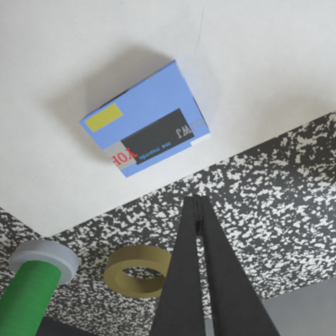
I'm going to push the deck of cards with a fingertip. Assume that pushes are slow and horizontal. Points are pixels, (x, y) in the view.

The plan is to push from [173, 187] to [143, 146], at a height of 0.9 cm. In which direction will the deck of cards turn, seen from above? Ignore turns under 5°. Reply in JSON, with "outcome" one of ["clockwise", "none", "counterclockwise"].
{"outcome": "clockwise"}
